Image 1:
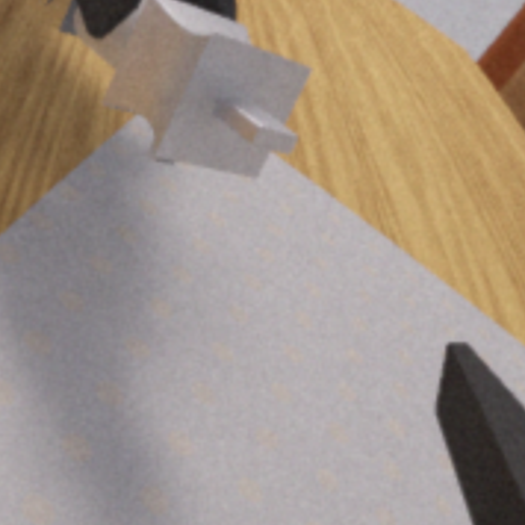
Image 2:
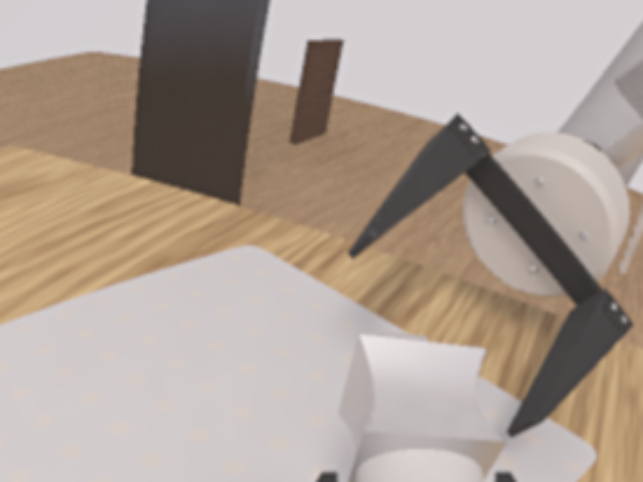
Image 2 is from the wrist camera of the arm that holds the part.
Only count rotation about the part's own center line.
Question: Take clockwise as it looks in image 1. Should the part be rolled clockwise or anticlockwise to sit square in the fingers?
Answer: clockwise
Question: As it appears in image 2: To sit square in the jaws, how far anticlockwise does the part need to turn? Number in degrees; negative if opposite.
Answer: 15
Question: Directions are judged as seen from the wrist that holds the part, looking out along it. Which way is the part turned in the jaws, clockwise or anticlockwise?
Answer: clockwise
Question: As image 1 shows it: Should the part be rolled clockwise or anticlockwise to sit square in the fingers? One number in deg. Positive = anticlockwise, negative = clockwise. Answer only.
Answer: -15
